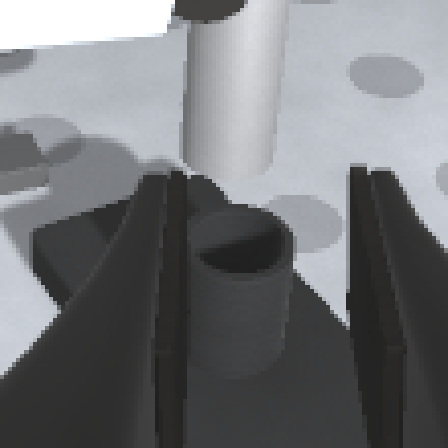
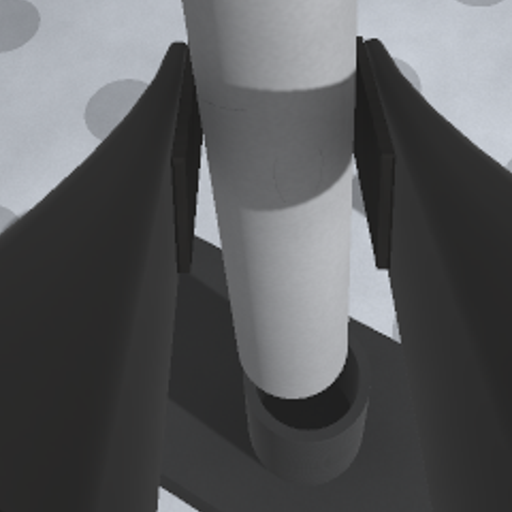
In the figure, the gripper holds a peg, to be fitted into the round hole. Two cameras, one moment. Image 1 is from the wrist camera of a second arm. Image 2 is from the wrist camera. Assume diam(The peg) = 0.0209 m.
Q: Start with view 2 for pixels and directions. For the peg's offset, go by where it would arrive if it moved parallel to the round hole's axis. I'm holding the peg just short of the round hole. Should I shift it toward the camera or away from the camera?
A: I should shift it away from the camera.
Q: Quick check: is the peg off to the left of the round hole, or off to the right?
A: It's off to the left.
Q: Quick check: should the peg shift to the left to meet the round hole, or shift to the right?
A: It should shift to the right.
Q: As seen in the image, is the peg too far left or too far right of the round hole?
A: Too far left
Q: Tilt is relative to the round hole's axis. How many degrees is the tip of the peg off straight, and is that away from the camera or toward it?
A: 3.0°, toward the camera
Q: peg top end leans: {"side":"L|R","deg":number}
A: {"side":"L","deg":1.6}
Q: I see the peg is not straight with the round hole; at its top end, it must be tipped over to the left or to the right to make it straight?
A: It must be tipped to the right.
